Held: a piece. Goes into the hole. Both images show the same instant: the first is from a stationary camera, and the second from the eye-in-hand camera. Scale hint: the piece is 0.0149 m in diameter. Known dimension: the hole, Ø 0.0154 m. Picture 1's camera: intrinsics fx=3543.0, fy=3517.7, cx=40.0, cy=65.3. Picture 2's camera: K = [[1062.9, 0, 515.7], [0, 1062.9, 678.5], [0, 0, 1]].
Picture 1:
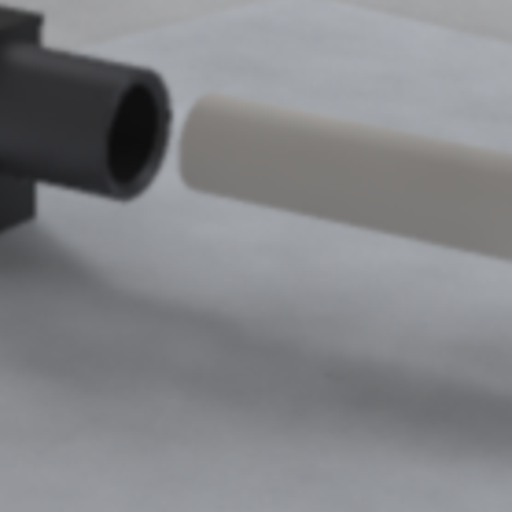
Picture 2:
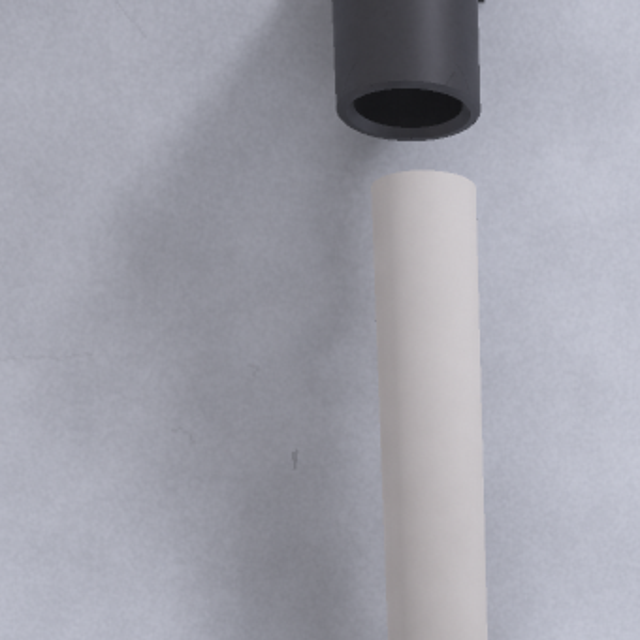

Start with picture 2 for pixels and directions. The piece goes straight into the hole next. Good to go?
No. Shift the piece 2 mm left and 1 mm away from the camera. Then guide it straight in.
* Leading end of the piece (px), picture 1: [203, 141]
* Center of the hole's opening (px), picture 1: [138, 135]
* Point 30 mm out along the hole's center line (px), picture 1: [315, 174]
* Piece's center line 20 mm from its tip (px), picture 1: [323, 167]
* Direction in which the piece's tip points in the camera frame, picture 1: [-0.84, -0.18, 0.52]
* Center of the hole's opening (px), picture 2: [408, 114]
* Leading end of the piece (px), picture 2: [423, 188]
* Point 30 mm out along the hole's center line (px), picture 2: [415, 332]
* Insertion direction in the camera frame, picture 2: [-0.02, -0.99, -0.12]
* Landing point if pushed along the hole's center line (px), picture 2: [421, 113]
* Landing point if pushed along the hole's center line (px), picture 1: [144, 128]
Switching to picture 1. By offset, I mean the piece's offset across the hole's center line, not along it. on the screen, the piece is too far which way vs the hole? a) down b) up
b
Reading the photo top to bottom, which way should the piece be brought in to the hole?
Toward the bottom
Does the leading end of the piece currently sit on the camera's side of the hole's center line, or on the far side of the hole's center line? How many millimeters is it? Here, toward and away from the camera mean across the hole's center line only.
1 mm to the far side
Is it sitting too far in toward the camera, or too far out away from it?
Too far out away from it
